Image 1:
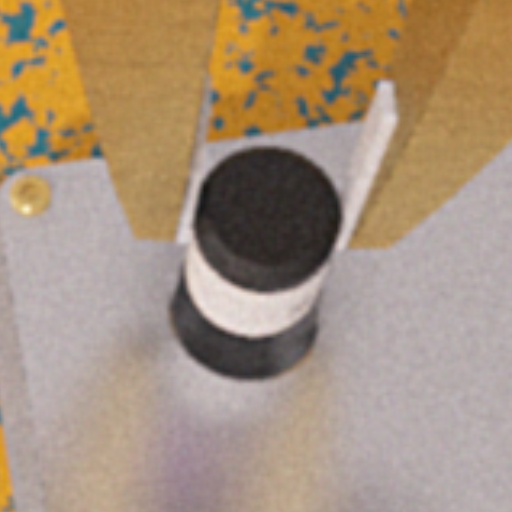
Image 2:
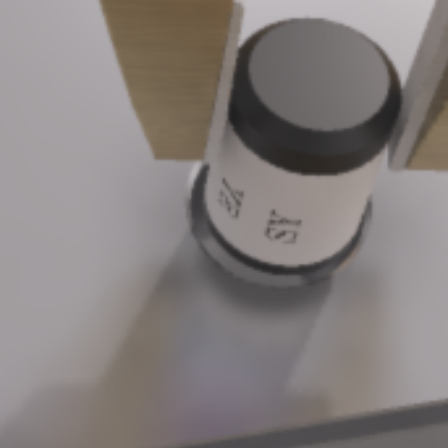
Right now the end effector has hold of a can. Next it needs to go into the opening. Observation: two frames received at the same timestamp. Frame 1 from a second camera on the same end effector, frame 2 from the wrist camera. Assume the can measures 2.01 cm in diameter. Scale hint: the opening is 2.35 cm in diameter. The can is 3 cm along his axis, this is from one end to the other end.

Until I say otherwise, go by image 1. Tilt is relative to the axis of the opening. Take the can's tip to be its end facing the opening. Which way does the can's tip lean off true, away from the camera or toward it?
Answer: Away

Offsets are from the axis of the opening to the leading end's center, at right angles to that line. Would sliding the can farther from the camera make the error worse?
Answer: Yes
